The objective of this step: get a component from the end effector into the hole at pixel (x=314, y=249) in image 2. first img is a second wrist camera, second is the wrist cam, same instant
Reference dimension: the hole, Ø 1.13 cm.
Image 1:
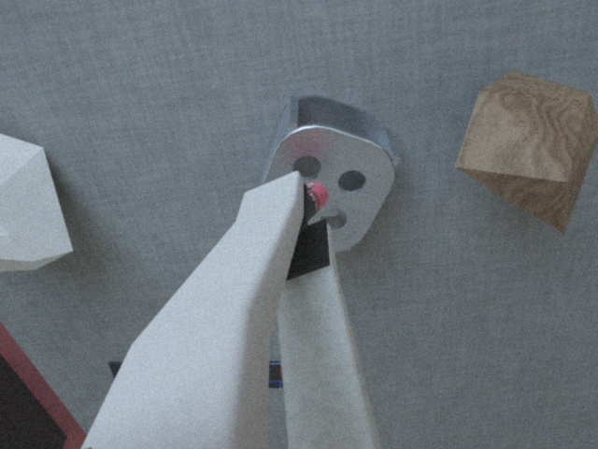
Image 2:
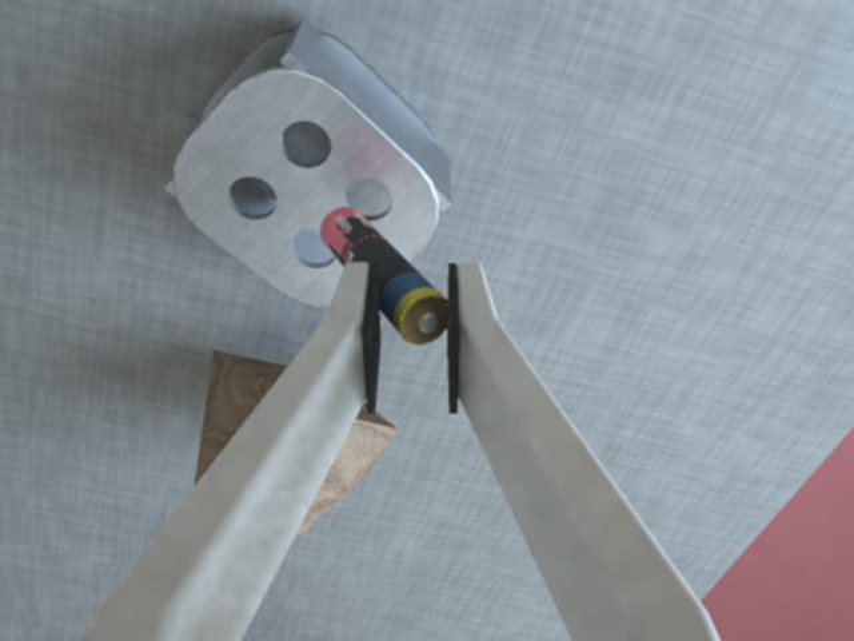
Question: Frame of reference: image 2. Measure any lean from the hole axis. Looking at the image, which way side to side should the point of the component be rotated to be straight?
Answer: Right
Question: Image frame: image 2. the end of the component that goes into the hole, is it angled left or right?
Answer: left
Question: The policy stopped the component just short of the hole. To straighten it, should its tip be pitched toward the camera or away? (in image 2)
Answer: Its tip should be pitched toward the camera.
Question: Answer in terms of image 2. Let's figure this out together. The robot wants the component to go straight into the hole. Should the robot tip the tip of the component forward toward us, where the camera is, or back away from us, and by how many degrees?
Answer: Forward toward us, 12 degrees.
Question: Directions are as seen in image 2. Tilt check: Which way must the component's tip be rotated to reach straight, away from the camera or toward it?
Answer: The tip must be rotated 12° toward the camera.
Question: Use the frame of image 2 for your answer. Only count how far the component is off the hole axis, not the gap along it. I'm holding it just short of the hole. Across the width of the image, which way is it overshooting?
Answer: To the right.
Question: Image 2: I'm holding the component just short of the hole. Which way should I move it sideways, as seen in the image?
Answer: Left.
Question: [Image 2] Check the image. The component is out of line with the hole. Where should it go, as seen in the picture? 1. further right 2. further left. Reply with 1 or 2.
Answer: 2
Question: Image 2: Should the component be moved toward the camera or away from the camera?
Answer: away from the camera
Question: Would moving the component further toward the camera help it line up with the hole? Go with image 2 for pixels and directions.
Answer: No
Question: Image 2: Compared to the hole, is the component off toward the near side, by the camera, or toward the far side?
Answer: Toward the near side, 14.6 mm.
